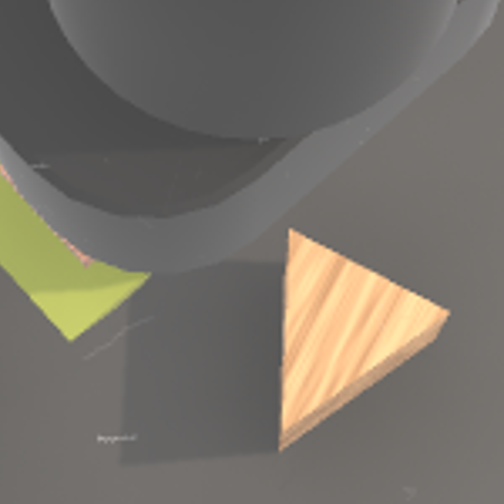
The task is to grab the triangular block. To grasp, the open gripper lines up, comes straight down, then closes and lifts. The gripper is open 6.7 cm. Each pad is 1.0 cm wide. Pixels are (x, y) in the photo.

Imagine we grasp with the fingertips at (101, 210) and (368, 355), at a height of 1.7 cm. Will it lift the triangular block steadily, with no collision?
No
